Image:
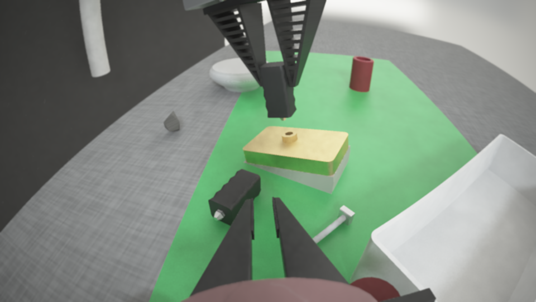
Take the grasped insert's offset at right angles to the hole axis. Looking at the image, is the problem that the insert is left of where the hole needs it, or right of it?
It's left of it.
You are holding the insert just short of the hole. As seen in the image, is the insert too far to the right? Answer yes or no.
No
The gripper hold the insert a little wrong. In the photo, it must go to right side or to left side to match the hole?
Right side
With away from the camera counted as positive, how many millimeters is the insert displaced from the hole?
-14 mm
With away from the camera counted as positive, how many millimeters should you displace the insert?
14 mm
